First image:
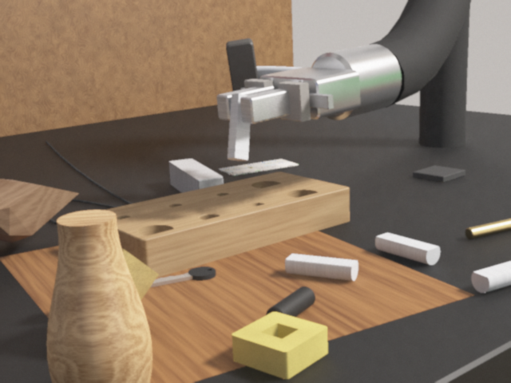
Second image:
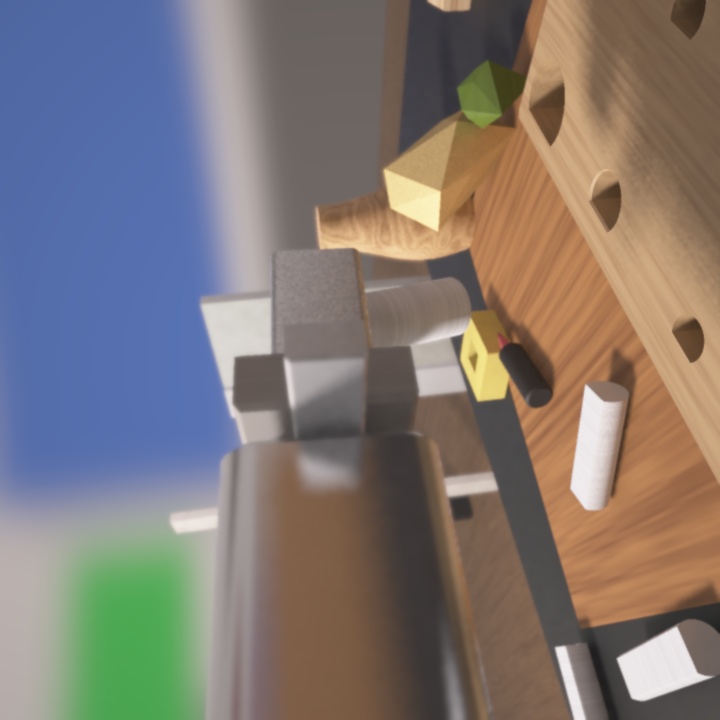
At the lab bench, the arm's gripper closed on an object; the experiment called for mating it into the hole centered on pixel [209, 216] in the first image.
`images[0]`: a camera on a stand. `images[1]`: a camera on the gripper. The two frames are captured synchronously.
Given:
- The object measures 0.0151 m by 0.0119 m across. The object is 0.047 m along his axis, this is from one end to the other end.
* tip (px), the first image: (237, 159)
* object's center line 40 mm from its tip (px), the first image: (241, 105)
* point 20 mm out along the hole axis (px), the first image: (207, 190)
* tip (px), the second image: (452, 306)
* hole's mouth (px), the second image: (604, 201)
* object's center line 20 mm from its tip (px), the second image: (386, 320)
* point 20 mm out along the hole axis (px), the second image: (531, 207)
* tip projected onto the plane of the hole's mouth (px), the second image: (609, 291)
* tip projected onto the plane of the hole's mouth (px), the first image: (240, 215)
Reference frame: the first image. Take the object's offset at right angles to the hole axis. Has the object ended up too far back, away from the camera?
No
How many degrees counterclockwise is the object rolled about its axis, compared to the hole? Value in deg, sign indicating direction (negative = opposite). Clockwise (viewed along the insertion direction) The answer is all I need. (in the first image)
2
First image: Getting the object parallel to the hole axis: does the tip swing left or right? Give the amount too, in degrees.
right, 7 deg
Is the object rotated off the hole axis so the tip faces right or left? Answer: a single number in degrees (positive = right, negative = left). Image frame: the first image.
-7
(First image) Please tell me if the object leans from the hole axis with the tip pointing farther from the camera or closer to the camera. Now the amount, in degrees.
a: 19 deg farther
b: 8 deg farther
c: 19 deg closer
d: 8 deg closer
c
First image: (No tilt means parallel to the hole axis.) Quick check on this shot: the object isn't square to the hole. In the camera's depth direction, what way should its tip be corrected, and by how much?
Away from the camera, 19°
